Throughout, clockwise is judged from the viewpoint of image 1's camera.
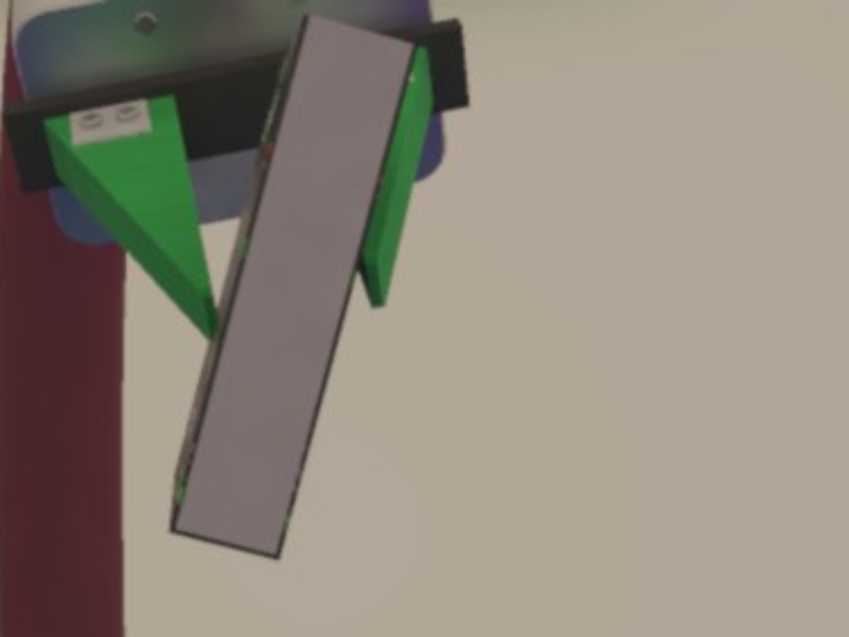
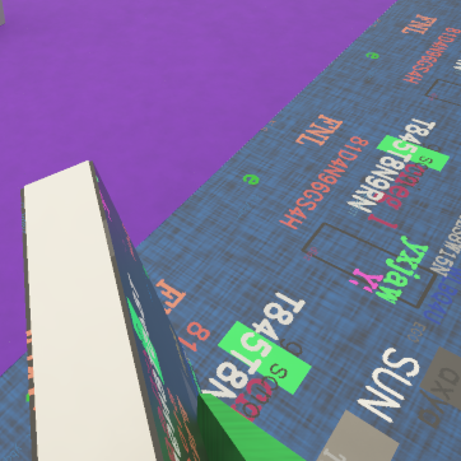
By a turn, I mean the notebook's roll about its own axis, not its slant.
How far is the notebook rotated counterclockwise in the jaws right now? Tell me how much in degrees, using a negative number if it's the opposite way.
-26.2
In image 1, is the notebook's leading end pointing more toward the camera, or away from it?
Toward
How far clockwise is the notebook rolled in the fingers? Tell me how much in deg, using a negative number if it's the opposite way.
26.2
